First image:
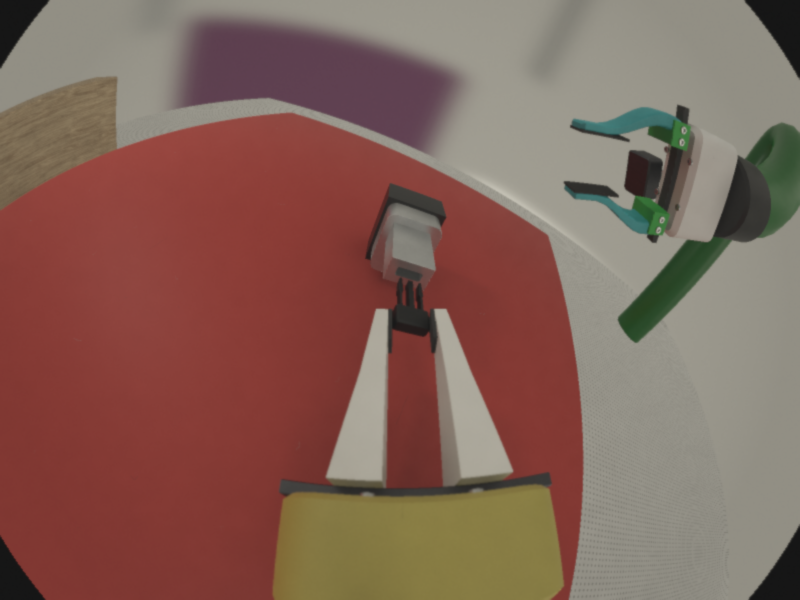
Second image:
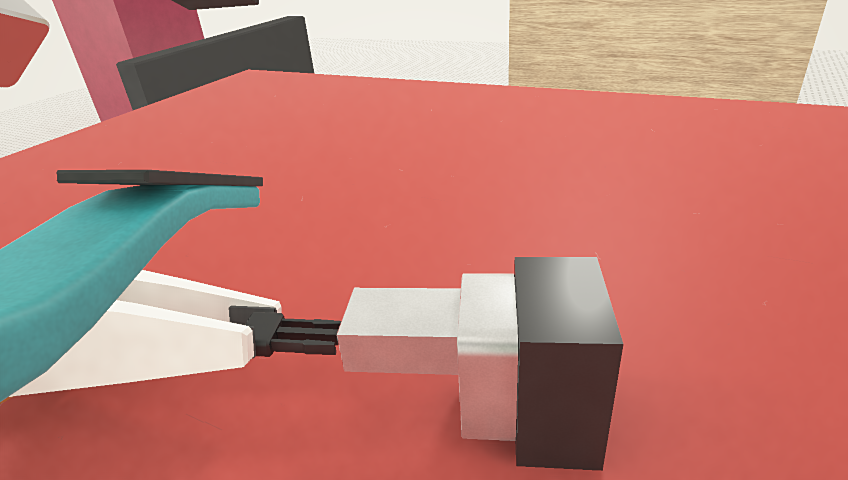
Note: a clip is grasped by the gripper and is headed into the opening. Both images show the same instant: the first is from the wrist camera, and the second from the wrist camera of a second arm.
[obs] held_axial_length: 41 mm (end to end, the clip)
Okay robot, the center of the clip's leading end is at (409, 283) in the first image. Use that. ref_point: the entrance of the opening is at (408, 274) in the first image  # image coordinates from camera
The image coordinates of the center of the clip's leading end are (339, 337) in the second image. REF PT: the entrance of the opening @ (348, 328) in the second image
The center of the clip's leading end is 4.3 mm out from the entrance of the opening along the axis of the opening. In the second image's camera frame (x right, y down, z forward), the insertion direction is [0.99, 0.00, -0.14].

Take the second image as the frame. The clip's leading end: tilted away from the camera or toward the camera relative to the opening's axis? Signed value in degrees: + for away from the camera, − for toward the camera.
1
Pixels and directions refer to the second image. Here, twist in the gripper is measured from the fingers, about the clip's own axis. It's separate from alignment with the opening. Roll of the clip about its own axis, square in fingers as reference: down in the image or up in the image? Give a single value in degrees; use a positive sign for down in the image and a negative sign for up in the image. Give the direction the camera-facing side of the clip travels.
20
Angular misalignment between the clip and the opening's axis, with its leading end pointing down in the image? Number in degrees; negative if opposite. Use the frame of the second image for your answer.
2
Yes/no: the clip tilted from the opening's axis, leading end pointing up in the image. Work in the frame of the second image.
No
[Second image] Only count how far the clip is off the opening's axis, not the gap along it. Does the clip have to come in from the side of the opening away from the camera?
Yes
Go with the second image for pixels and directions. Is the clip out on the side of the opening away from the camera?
Yes
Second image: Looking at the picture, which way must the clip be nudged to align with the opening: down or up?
Up
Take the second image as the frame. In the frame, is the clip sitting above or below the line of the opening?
Below
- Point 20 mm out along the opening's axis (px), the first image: (409, 295)
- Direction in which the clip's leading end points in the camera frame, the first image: [0.00, -0.66, 0.75]
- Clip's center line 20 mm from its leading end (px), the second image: (292, 335)
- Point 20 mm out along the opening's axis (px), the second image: (302, 327)
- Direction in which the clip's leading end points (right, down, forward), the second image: [0.99, 0.03, -0.12]
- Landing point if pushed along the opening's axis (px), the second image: (349, 337)
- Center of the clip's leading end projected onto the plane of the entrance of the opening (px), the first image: (408, 279)
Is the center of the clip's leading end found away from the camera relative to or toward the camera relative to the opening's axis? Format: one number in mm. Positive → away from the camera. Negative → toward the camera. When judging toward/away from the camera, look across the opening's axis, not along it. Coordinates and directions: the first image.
4.2
